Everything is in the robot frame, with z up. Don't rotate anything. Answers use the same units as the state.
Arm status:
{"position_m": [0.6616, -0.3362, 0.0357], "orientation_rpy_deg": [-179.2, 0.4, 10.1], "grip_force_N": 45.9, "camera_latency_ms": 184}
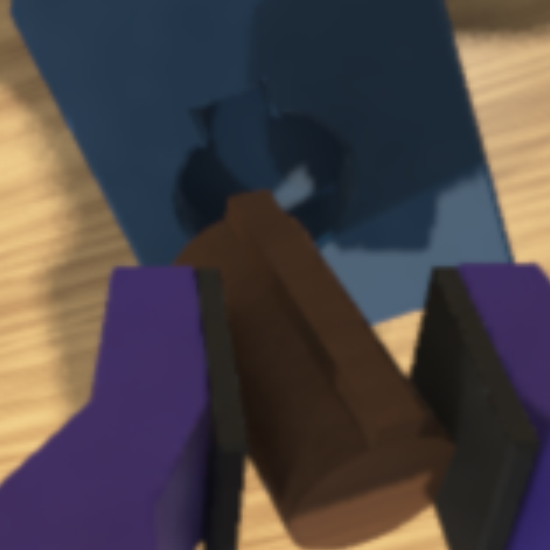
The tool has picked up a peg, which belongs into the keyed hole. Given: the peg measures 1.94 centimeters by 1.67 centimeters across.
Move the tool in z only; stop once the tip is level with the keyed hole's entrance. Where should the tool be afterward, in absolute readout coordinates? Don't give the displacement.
[0.6616, -0.3362, 0.0290]

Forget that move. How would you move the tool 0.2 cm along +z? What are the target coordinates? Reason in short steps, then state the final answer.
Now at [0.6616, -0.3362, 0.0357]
Move by [0.0000, 0.0000, 0.0020]
x: 0.6616 + 0.0000 = 0.6616
y: -0.3362 + 0.0000 = -0.3362
z: 0.0357 + 0.0020 = 0.0377
=> [0.6616, -0.3362, 0.0377]
